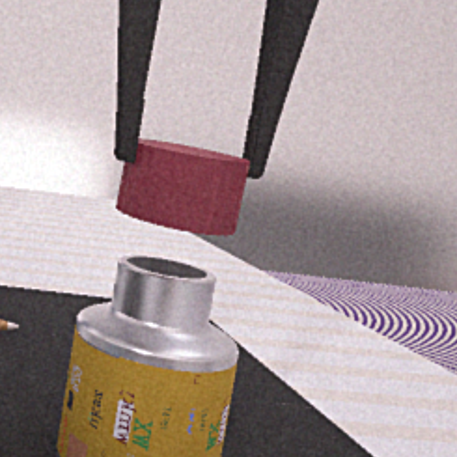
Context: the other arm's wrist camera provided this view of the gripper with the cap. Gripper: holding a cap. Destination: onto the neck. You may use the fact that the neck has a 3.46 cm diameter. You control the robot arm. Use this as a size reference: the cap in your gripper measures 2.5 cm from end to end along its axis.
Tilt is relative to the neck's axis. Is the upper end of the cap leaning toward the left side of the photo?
No

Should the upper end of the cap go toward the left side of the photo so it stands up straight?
Yes

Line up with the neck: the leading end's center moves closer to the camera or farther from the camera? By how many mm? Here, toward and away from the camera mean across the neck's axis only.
Can't tell exactly from this view: somewhere between 5.0 mm closer and 10.0 mm farther. I'd look again from closer, or from another side.

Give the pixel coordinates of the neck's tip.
(166, 267)

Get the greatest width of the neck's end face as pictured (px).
96 px

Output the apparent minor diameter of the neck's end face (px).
18 px

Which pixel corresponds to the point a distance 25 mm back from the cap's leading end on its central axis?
(188, 149)

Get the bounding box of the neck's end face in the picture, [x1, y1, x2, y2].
[120, 254, 214, 280]

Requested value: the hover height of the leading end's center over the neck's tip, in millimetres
17.8 mm

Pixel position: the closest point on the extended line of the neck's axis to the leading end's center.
(174, 218)

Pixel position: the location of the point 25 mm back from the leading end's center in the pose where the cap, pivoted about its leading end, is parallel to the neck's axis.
(185, 149)
